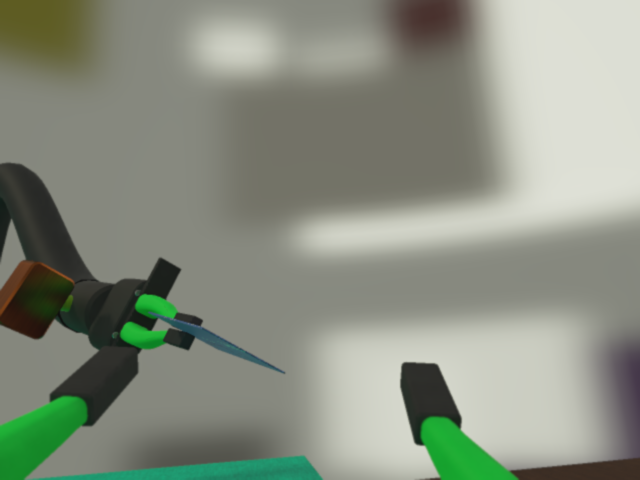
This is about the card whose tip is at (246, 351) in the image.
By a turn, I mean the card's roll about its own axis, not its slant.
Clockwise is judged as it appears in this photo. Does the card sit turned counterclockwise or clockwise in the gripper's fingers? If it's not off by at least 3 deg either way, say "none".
none
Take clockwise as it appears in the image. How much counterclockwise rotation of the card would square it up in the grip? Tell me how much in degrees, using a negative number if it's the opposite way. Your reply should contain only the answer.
2
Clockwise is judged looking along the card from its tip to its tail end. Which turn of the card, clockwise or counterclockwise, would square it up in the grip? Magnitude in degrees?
counterclockwise, 2 deg
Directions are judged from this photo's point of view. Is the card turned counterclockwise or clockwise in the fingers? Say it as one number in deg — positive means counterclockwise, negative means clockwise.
-2
